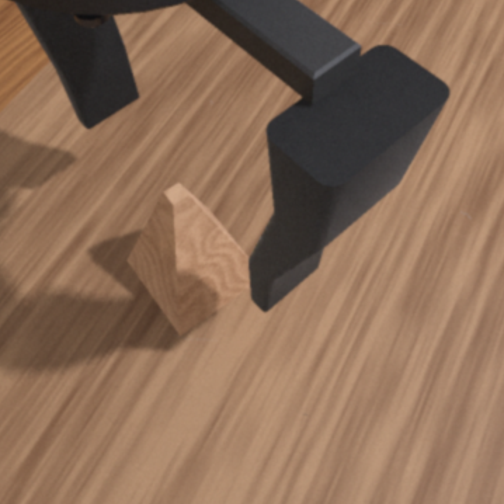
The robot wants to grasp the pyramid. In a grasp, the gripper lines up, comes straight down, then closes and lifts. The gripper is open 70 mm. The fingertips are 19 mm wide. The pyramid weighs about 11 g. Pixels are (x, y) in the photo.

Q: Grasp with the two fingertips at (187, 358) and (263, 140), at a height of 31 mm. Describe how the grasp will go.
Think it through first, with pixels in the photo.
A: Way in: clear.
The fingers overlap it by 10 mm from their tips.
They meet a corner or a slope.
That's too steep for friction to hold.
Answer: It slips out as the fingers close.
